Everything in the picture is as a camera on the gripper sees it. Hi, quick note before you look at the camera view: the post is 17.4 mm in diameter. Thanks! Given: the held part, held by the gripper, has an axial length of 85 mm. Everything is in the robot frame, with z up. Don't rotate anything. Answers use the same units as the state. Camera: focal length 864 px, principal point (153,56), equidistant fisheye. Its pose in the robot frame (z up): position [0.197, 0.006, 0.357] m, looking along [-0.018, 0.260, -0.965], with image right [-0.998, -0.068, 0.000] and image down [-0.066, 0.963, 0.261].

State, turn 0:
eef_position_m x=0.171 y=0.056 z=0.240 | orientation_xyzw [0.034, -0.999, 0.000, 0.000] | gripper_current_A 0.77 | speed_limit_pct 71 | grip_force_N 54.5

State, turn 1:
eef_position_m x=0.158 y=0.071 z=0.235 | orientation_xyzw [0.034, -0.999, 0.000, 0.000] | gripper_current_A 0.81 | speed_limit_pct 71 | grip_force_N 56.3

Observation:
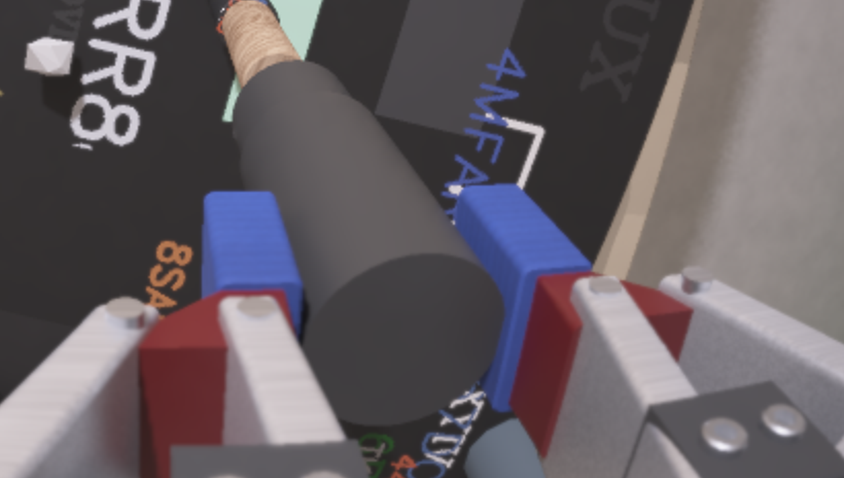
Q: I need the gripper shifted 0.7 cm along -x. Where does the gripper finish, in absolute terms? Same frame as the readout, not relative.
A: x=0.151 y=0.071 z=0.235
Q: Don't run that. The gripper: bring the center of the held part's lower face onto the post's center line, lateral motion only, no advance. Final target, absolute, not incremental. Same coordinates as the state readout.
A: x=0.158 y=0.071 z=0.235
